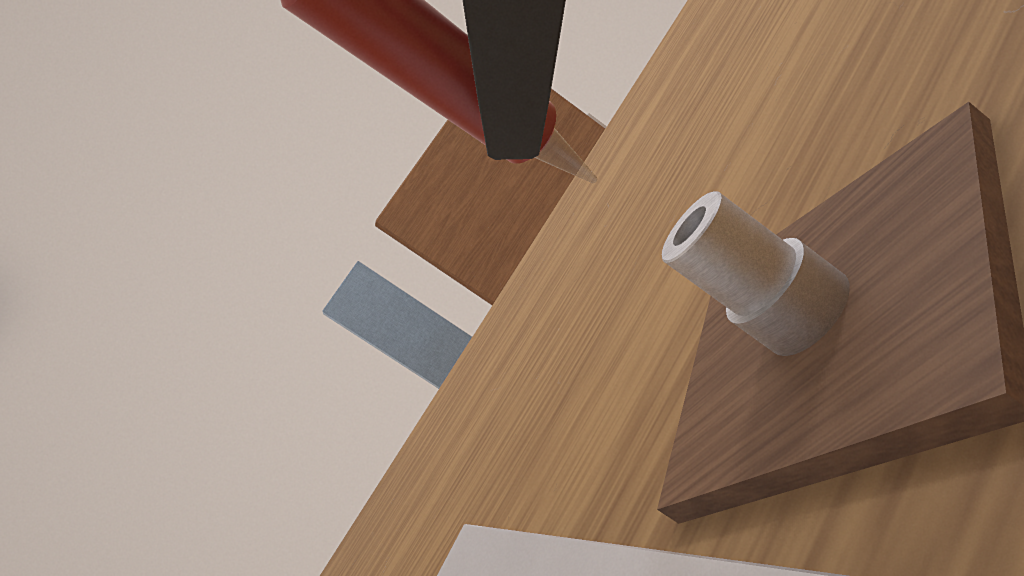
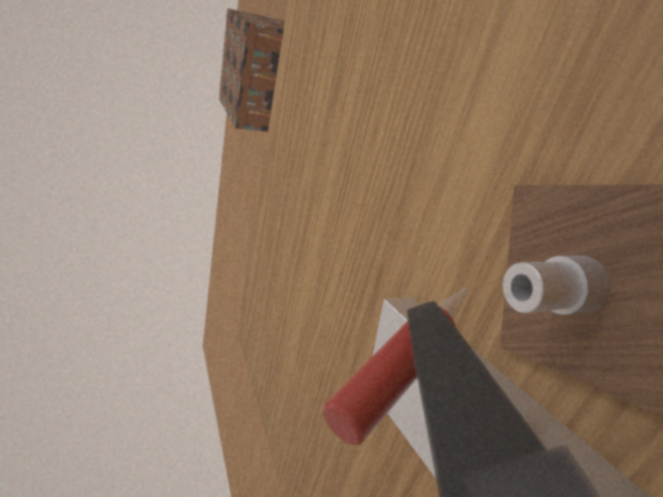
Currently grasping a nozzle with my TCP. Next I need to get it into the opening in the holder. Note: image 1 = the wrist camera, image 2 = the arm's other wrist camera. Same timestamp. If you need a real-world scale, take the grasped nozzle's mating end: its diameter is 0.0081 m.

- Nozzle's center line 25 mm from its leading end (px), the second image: (430, 328)
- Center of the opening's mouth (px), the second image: (521, 287)
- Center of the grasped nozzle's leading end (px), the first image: (594, 180)
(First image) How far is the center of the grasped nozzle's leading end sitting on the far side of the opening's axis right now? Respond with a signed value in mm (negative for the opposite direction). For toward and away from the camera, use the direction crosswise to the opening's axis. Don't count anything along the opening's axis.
+2
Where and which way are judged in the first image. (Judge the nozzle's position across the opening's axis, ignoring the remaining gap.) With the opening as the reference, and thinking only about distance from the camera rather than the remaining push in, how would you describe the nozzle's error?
Further from the camera than the target
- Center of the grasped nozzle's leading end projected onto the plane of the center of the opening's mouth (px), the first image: (674, 238)
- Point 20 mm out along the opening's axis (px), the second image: (480, 290)
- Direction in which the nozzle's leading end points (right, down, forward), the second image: [0.65, -0.45, 0.61]
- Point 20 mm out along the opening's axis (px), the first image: (615, 171)
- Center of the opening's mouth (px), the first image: (689, 226)
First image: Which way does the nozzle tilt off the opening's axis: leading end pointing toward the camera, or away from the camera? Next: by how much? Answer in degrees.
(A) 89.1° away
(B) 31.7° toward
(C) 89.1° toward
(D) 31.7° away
D
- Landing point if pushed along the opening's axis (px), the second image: (511, 286)
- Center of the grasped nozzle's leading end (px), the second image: (466, 289)
